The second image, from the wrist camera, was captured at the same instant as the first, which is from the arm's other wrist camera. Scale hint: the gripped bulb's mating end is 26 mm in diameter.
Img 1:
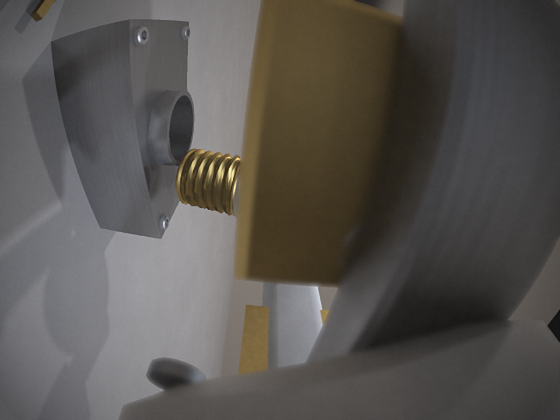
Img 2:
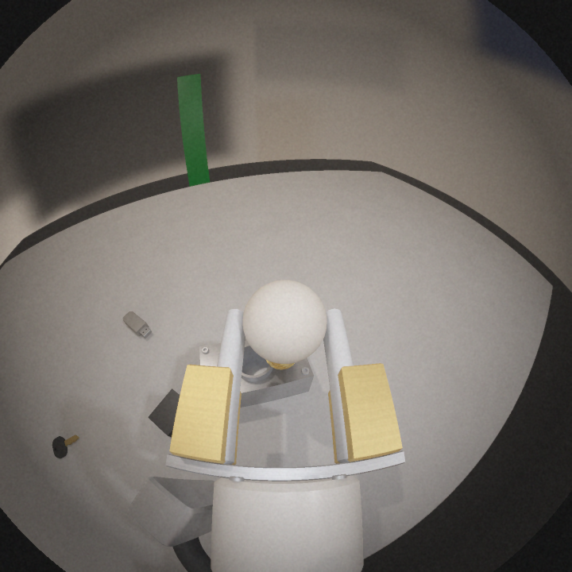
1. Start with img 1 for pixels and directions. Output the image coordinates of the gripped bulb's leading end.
(189, 175)

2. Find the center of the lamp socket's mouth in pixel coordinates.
(182, 128)

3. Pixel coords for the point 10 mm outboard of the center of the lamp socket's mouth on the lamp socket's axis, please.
(205, 129)

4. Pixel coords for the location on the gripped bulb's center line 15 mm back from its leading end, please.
(219, 182)

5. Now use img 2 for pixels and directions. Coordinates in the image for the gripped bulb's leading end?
(280, 354)

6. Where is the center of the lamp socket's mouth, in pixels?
(253, 359)

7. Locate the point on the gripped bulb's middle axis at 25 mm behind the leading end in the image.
(282, 342)

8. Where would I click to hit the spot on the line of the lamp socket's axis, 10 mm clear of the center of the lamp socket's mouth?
(251, 353)

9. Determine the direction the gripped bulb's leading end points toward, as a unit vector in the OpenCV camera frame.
[-0.04, 0.59, 0.80]

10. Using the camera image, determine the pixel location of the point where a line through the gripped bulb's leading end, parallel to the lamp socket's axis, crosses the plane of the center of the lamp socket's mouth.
(280, 356)

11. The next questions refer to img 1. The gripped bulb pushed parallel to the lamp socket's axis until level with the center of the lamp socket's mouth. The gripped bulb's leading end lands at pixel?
(184, 175)

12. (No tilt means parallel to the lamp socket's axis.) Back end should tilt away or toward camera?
away

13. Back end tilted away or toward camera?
toward

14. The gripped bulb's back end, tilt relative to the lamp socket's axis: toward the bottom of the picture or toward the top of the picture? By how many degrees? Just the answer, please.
5° down

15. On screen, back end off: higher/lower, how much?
Lower, 5°

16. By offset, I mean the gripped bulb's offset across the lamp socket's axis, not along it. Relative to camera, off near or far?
Far

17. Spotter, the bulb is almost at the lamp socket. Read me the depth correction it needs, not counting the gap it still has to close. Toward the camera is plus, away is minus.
+8.8 mm
